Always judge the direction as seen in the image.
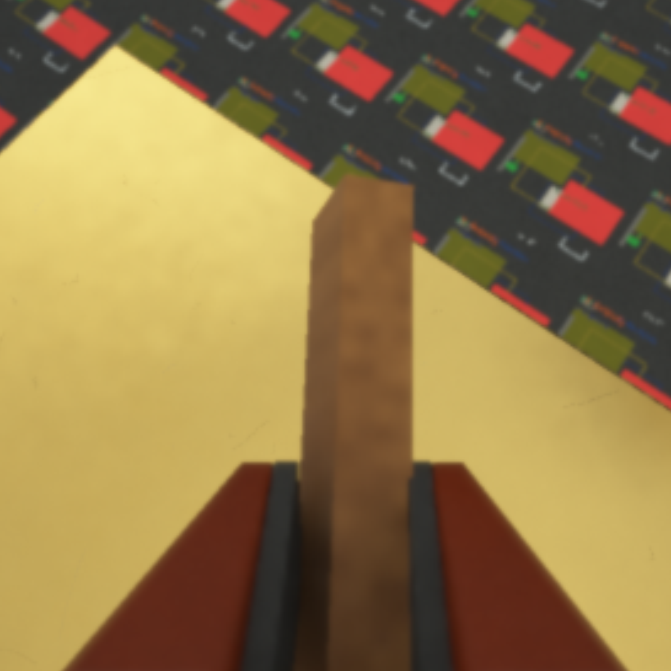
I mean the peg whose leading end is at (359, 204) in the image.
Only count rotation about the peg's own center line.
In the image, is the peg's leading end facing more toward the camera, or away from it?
away
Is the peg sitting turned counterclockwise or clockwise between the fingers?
clockwise
